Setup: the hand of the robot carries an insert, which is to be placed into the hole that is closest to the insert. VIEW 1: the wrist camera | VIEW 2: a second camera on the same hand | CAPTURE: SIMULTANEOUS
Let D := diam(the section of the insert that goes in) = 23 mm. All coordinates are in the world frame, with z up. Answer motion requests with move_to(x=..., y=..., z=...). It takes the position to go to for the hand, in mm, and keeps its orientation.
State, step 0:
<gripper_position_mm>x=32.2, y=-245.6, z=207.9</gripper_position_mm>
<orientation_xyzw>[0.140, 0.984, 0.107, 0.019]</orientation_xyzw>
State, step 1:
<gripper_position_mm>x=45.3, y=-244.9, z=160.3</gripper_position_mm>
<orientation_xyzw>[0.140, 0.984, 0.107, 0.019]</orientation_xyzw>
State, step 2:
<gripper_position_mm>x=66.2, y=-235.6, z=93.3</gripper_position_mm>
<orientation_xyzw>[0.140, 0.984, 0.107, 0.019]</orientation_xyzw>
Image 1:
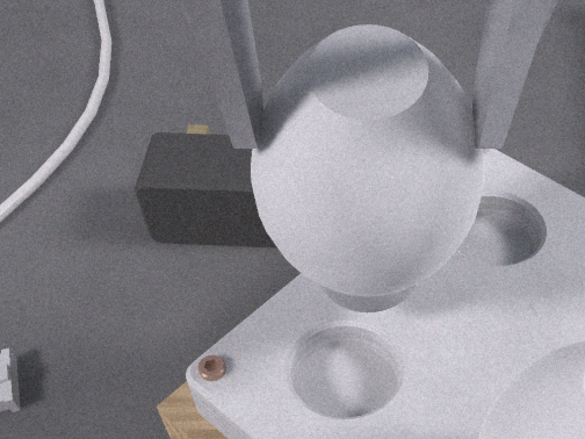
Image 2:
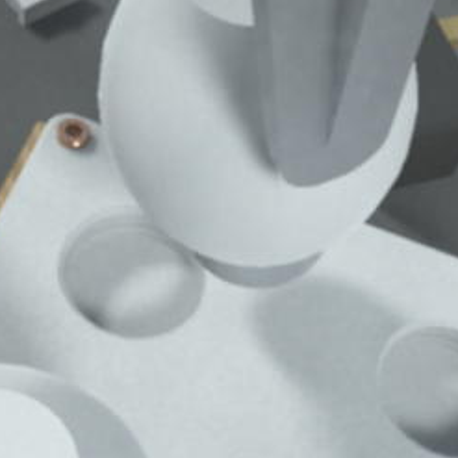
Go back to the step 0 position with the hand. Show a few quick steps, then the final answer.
Now at x=66.2, y=-235.6, z=93.3
Move by x=-34.0, y=-10.0, z=114.6
x: 66.2 - 34.0 = 32.2
y: -235.6 - 10.0 = -245.6
z: 93.3 + 114.6 = 207.9
Final answer: move_to(x=32.2, y=-245.6, z=207.9)

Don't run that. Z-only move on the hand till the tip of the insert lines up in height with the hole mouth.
move_to(x=66.2, y=-235.6, z=80.1)

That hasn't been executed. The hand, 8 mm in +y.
move_to(x=66.2, y=-227.6, z=93.3)
